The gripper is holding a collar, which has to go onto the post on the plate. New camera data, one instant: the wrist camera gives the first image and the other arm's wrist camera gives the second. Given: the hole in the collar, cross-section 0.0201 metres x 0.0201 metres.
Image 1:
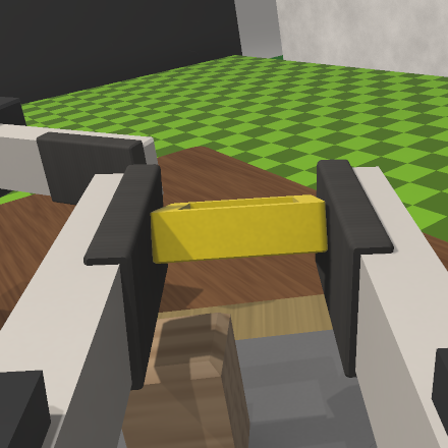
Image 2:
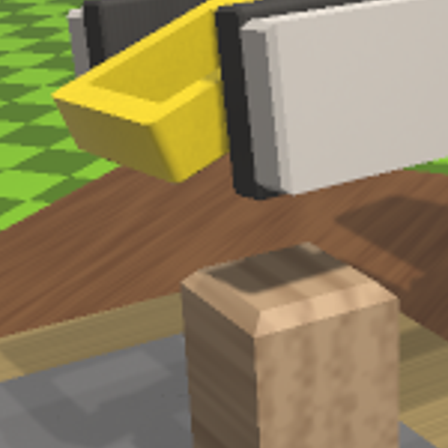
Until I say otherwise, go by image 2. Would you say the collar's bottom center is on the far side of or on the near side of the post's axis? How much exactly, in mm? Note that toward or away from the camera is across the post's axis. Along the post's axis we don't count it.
Far side, 13.7 mm
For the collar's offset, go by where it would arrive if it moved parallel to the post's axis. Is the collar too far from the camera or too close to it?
Too far from the camera, by 13.7 mm.
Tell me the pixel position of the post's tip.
[286, 274]
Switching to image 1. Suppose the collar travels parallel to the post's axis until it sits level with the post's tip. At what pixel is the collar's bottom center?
[256, 327]
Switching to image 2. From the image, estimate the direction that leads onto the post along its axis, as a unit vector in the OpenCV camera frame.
[0.03, 0.91, 0.41]
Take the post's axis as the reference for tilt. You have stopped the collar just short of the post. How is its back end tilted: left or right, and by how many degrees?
Left, 19°
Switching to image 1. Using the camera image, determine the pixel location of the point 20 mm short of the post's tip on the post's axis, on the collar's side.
[152, 244]
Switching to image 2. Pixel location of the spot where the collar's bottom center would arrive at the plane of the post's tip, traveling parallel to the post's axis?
[220, 237]
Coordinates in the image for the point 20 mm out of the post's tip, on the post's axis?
[279, 114]
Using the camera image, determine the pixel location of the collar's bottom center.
[212, 110]
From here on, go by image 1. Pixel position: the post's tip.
[173, 339]
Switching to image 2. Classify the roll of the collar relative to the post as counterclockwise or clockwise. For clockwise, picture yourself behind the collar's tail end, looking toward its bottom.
Counterclockwise
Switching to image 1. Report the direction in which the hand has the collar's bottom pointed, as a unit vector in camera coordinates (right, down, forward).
[0.06, 1.00, 0.01]
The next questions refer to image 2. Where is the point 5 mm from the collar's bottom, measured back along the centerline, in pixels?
[197, 75]
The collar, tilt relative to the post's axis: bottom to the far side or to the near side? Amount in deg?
Far side, 6 deg
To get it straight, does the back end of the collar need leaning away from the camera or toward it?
Away from the camera
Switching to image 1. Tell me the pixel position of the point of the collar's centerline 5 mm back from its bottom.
[241, 219]
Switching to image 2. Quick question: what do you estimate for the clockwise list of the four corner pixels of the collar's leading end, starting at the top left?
[75, 149], [241, 47], [360, 68], [177, 186]
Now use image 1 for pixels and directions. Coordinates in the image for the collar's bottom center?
[242, 247]
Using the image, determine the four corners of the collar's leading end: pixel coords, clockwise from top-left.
[151, 264], [174, 243], [313, 233], [329, 252]
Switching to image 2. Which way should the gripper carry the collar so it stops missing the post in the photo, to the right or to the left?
It should carry it to the right.
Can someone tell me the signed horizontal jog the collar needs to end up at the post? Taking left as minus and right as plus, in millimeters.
+8.0 mm
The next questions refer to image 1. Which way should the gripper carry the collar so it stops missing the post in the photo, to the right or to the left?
It should carry it to the left.
